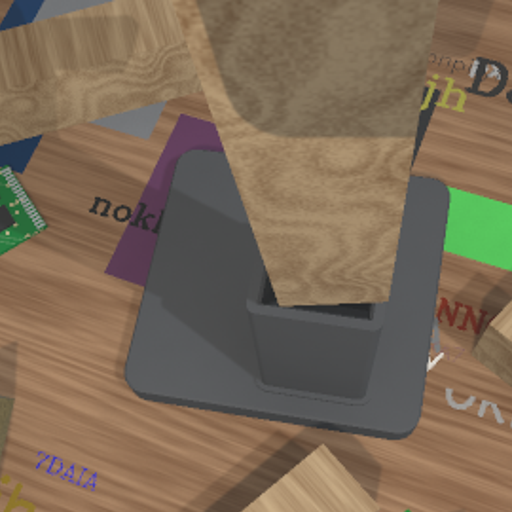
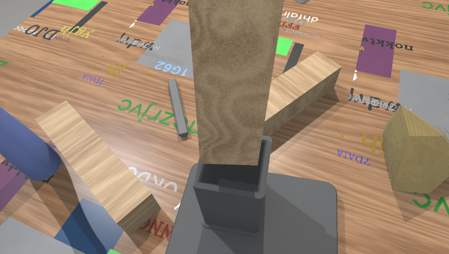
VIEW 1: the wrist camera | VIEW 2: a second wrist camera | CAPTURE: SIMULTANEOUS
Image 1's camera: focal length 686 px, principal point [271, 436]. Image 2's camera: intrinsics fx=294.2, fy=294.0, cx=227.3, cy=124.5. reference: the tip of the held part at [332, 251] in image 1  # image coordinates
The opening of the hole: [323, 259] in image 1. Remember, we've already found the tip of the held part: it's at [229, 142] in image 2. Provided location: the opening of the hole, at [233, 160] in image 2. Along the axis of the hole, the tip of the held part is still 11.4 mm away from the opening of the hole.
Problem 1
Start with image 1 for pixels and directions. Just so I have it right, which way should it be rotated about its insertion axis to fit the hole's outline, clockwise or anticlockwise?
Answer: Clockwise
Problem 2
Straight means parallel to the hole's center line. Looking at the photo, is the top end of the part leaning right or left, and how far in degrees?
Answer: Left, 3°
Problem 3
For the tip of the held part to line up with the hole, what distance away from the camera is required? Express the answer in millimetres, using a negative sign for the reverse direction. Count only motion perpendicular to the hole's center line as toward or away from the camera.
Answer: 4.0
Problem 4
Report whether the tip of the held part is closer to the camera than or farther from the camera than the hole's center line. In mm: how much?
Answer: closer, 4.0 mm
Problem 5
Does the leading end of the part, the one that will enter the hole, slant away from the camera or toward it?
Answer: away
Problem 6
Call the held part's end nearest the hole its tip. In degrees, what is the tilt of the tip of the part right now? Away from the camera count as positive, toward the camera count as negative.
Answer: +9°
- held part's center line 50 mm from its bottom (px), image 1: [324, 151]
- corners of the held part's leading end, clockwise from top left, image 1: [278, 203], [385, 197], [388, 301], [279, 306]
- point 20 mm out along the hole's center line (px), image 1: [325, 219]
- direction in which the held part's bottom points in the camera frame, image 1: [0.12, 0.11, 0.99]
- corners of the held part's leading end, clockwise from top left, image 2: [204, 122], [255, 124], [257, 165], [200, 163]
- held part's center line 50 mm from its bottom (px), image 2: [232, 59]
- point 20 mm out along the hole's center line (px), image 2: [232, 140]
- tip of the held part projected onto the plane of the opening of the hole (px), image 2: [230, 153]
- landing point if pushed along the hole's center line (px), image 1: [331, 273]
